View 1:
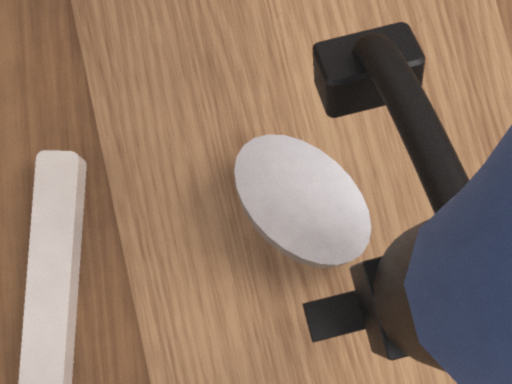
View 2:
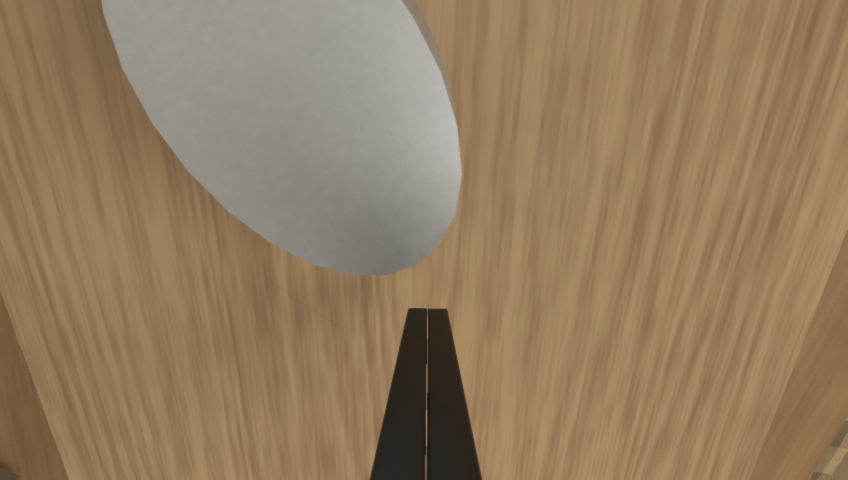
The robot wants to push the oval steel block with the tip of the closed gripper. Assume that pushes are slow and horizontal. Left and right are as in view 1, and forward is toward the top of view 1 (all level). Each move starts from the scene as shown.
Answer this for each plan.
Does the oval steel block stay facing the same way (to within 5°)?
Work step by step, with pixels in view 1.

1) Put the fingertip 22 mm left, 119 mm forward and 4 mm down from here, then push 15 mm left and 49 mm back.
Center of mass: (300, 203)
Path: (332, 99) to (309, 179)
Looking along the push, its line passes 1 mm left of the center of mass.
That leaves almost no lever to turn it.
Answer: Yes.

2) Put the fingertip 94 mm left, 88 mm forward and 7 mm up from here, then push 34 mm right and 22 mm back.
Center of mass: (300, 203)
Path: (213, 144) to (271, 180)
Looking along the push, its line passes 1 mm left of the center of mass.
That leaves almost no lever to turn it.
Answer: Yes.

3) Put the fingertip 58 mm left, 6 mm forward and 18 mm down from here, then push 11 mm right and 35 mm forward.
Center of mass: (300, 203)
Path: (274, 285) to (291, 228)
Looking along the push, its line passes 1 mm left of the center of mass.
That leaves almost no lever to turn it.
Answer: Yes.
